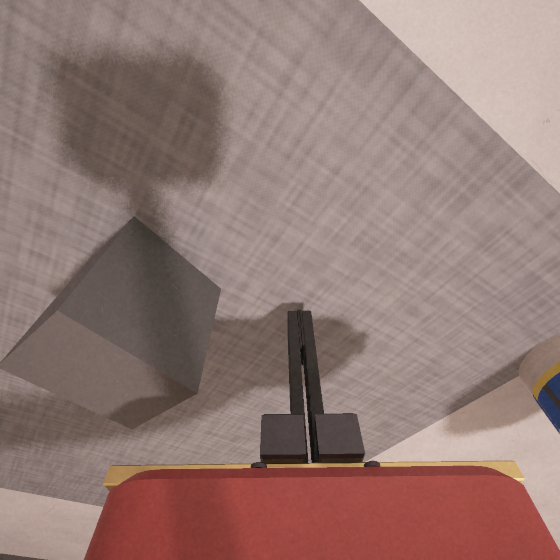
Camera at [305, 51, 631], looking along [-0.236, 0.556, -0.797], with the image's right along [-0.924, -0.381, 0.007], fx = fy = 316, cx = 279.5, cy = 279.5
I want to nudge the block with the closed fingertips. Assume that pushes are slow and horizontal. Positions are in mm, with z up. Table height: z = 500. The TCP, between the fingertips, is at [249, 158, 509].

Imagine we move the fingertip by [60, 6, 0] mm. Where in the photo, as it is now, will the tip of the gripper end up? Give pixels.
[184, 295]

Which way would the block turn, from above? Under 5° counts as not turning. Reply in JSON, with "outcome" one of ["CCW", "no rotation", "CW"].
{"outcome": "no rotation"}
